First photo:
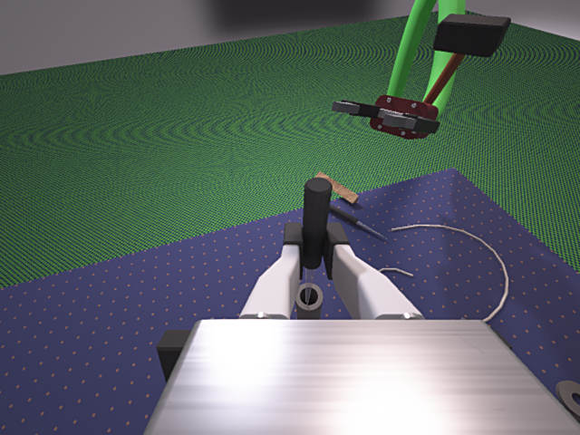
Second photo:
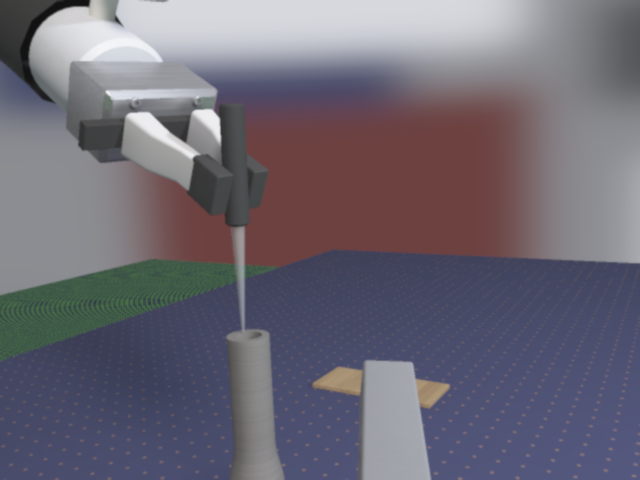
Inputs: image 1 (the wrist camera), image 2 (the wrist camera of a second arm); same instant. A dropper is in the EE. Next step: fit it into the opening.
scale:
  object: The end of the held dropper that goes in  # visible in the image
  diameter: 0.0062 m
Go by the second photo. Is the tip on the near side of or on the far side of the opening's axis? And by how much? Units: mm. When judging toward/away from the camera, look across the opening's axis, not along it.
Far side, 5 mm
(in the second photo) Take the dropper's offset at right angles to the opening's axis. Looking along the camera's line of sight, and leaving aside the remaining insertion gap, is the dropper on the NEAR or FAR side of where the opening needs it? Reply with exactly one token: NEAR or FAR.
FAR
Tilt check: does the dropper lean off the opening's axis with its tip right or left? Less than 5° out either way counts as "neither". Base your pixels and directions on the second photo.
neither
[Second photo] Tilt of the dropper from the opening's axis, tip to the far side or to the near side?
Far side
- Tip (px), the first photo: [307, 304]
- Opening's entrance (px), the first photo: [308, 295]
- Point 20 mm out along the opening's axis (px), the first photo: [309, 283]
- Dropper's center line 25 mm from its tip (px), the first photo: [308, 285]
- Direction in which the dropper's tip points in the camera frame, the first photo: [0.00, 0.71, 0.70]
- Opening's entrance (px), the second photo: [247, 335]
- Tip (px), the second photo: [243, 332]
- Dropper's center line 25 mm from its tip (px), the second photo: [240, 280]
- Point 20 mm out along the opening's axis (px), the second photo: [245, 292]
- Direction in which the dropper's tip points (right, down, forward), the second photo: [0.02, 0.97, 0.23]
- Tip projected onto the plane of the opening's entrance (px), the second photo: [243, 332]
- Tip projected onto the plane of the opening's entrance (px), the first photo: [307, 304]
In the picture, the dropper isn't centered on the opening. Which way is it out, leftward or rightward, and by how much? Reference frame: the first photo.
Leftward, 1 mm
